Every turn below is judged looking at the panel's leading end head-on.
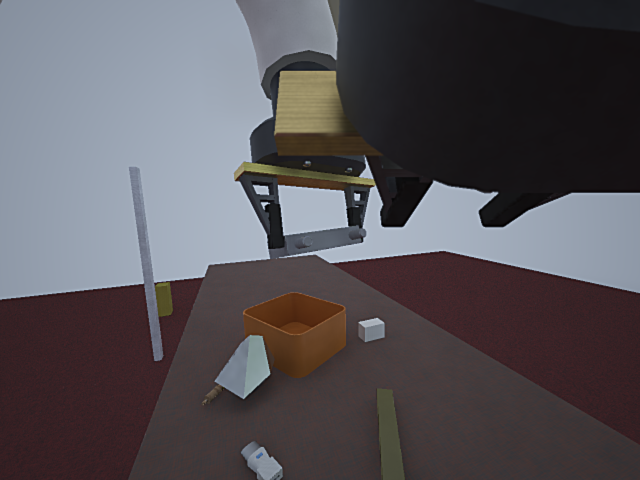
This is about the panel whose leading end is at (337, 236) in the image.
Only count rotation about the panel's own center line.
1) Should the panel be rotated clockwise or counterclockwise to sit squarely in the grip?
clockwise
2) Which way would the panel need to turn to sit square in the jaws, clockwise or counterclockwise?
clockwise
